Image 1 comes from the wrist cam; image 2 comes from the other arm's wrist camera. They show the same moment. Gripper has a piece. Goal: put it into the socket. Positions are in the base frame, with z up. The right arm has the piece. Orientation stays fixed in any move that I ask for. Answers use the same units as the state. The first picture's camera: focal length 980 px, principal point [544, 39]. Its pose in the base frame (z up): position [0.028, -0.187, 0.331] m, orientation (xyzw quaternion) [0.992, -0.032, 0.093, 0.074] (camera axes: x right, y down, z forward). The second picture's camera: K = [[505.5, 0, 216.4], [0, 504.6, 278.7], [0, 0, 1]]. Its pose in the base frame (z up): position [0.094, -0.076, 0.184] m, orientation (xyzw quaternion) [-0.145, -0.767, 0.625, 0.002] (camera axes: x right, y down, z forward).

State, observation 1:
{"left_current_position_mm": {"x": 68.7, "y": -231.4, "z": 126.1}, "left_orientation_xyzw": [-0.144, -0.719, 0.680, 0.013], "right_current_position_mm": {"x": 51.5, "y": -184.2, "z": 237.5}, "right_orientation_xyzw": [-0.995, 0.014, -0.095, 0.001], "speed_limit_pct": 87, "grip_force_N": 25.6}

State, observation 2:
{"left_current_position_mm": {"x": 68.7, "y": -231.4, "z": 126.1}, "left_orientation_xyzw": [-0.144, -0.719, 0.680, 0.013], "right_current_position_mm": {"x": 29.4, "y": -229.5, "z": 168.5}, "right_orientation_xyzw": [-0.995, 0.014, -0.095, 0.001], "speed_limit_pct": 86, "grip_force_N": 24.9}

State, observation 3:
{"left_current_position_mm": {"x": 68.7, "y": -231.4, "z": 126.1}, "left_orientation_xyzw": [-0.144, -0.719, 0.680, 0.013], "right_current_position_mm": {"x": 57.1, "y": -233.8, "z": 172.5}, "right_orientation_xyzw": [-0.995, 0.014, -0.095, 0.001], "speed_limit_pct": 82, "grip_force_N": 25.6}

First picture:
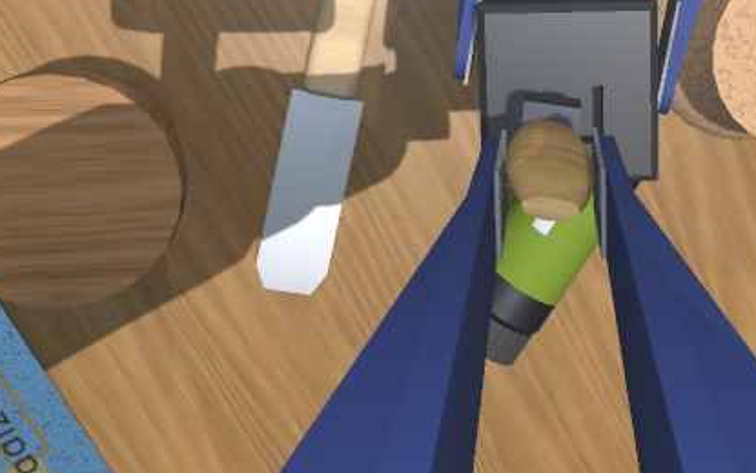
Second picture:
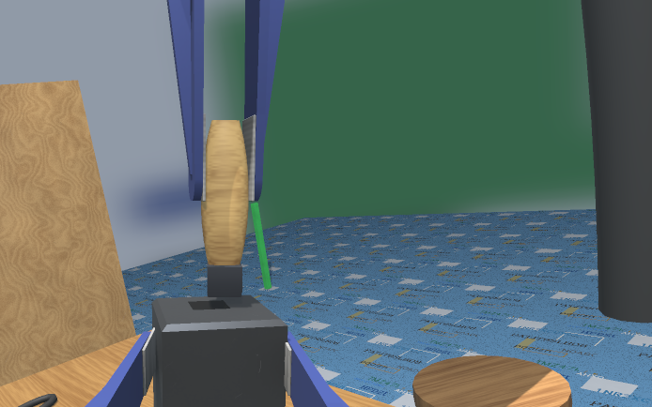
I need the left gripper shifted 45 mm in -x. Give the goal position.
{"x": 23.7, "y": -231.4, "z": 126.1}

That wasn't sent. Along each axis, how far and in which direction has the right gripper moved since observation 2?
{"x": 27.7, "y": -4.3, "z": 4.0}
